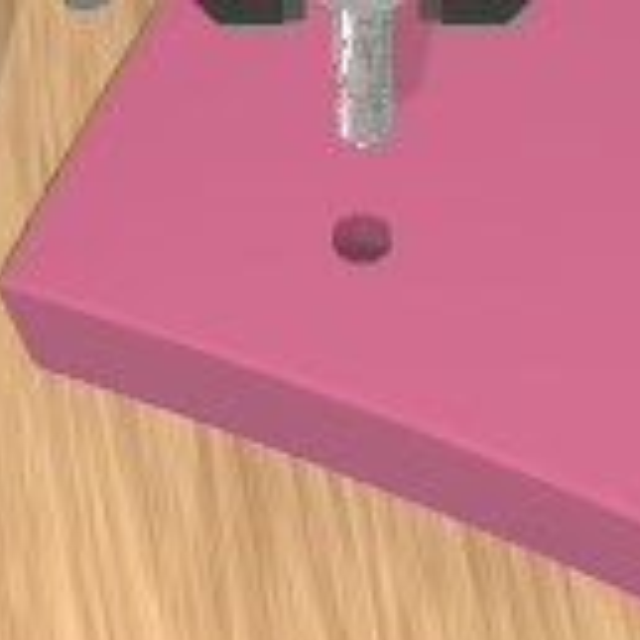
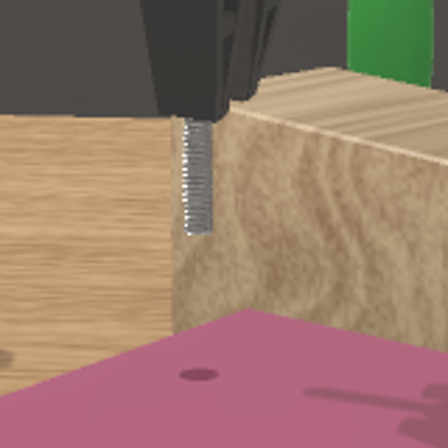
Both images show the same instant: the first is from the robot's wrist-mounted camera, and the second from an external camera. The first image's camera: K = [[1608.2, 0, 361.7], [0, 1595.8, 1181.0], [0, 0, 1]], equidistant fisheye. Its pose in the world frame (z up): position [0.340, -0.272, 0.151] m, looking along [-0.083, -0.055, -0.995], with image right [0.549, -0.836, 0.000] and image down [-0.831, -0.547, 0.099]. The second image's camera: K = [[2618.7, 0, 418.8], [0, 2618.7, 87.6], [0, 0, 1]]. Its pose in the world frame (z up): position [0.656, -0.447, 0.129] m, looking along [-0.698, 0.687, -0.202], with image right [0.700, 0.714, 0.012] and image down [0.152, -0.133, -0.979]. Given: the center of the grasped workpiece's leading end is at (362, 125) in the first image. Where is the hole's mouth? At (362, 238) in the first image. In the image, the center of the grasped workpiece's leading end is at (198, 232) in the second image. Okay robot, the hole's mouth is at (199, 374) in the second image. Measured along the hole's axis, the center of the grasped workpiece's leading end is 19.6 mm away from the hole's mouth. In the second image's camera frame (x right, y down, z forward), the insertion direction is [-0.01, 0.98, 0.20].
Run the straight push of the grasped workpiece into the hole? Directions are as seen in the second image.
Yes. It's lined up and straight, so guide it straight in.
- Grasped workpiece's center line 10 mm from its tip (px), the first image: (362, 56)
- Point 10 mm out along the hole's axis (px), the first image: (362, 184)
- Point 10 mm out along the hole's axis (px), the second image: (199, 302)
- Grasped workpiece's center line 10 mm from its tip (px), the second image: (198, 158)
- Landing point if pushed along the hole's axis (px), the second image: (199, 374)
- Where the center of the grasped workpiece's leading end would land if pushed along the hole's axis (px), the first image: (362, 238)
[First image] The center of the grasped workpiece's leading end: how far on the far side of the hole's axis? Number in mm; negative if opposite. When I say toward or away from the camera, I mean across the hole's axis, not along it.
-0.1
